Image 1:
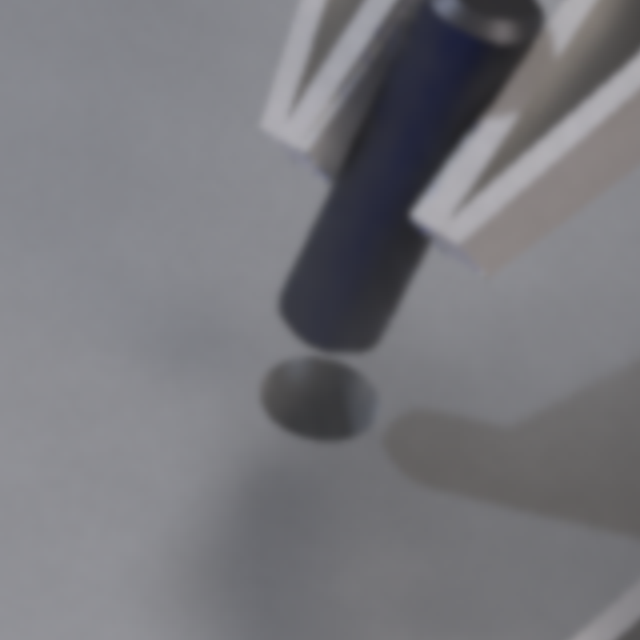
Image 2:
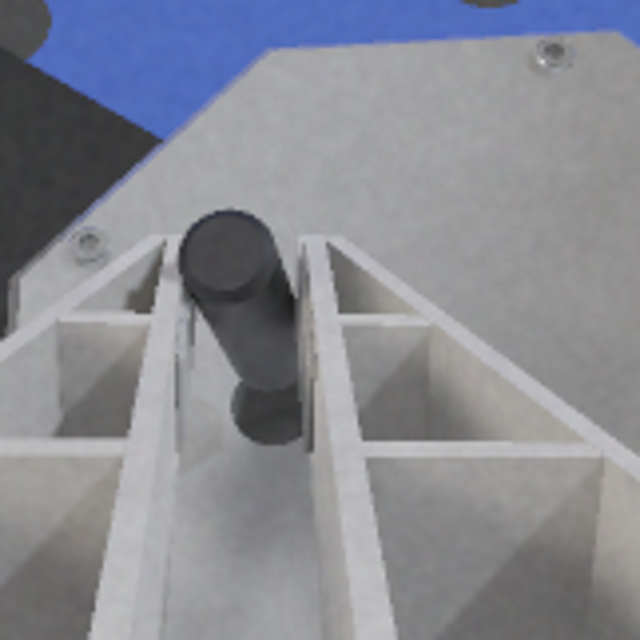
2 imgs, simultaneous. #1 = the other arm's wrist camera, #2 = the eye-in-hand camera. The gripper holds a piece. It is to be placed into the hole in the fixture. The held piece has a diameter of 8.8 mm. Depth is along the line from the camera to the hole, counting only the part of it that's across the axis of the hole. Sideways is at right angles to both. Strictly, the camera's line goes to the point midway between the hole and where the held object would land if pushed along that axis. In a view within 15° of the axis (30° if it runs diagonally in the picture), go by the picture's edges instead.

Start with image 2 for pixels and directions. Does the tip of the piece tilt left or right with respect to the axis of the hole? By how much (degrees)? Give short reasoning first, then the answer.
Tip at (271, 353)
30 mm back along its center line: (229, 262)
If it were straight, that would be at (257, 213)
The difference has a component of 32.3 px left
At about 11.31 px/mm, that's 32.3 / 11.31 = 2.9 mm
Its top leans asin(2.9 / 30) = 6° that way, so its tip points right
So: 6 degrees right
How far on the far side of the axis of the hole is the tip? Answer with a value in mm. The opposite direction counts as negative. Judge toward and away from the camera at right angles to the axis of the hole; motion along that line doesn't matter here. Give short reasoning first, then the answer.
Image 2: tip at (271, 353), hole at (274, 405)
Image 1: tip at (326, 325), hole at (319, 398)
Let g be the gap along the axis, d the offset away from image 2's camera, and s the offset to the right in image 2
s ≈ 0.3 mm
In image 2 it looks 5.5 mm out along the axis: 0.38 g + 0.92 d = 5.5
In image 1 it looks 5.7 mm out along the axis: 0.72 g - 0.64 d + 0.28 s = 5.7
Solving: g = 9.6 mm, d = 2.0 mm
So: 2.0
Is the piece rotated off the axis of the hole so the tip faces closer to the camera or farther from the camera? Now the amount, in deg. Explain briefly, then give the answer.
Tip at (271, 353)
30 mm back along its center line: (229, 262)
If it were straight, that would be at (257, 213)
The difference has a component of 43.3 px closer to the camera
At about 9.88 px/mm, that's 43.3 / 9.88 = 4.4 mm
Its top leans asin(4.4 / 30) = 8° that way, so its tip points farther from the camera
So: 8 degrees farther
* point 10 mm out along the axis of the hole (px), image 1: (344, 310)
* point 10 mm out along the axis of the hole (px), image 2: (270, 369)
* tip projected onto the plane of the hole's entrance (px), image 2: (274, 388)
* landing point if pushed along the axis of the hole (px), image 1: (302, 409)
